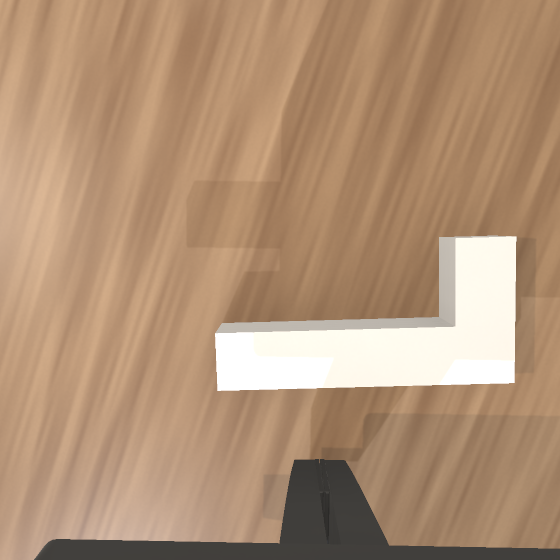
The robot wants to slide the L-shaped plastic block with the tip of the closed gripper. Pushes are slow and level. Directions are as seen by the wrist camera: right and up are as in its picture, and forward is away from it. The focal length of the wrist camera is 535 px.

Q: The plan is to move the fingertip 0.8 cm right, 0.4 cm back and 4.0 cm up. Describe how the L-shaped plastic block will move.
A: It slides, and turns clockwise by about 15° (seen from above).
